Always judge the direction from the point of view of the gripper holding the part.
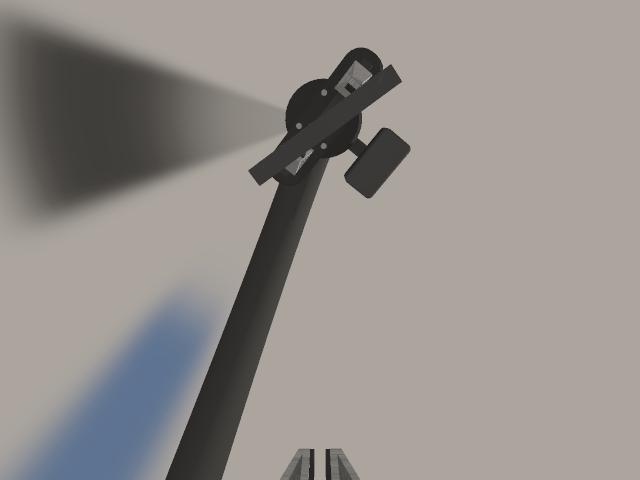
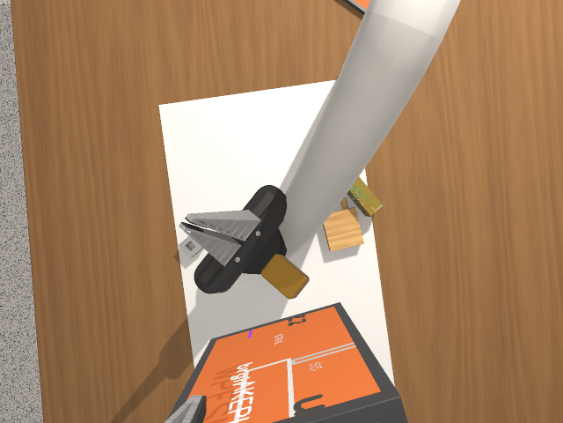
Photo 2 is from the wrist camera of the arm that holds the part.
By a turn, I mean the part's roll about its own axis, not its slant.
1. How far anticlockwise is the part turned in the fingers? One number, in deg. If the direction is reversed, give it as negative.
16
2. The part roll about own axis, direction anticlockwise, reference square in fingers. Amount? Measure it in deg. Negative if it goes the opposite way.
16
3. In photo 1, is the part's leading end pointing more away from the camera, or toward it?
Toward
